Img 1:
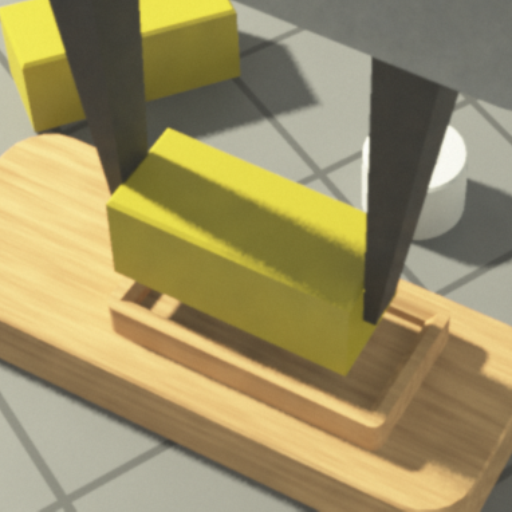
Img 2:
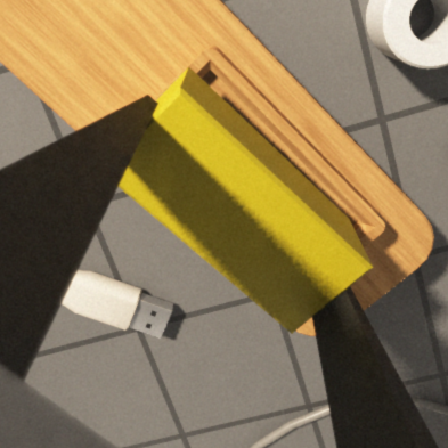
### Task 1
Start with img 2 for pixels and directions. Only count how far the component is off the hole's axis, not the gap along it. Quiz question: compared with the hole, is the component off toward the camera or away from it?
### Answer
Toward it
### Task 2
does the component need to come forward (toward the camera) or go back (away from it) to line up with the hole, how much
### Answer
back, 4 mm
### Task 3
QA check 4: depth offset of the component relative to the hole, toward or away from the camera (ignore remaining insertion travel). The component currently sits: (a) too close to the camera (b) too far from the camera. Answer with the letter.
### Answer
a
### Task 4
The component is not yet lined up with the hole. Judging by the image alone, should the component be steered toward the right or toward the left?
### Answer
Toward the right
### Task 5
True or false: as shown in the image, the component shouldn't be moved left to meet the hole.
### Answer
True
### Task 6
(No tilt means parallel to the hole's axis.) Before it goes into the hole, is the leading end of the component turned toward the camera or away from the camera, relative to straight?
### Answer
toward
